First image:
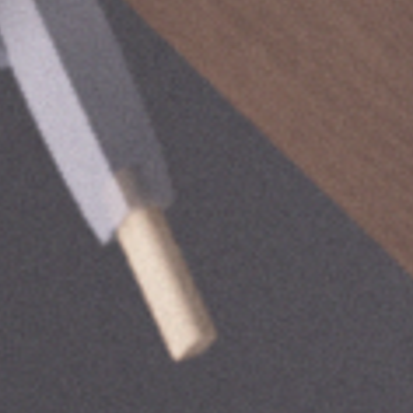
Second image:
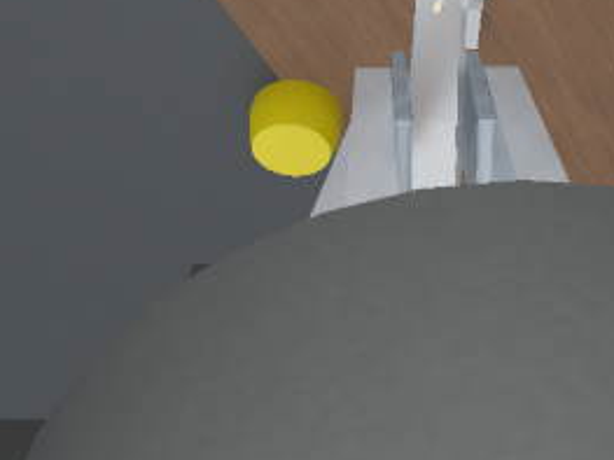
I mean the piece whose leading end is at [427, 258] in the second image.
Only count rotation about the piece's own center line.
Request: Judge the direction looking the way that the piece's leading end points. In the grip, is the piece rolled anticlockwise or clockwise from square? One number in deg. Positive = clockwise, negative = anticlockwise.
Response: +17
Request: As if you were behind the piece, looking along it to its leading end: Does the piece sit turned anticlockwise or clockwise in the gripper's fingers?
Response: clockwise
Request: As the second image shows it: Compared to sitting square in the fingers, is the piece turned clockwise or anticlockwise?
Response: clockwise
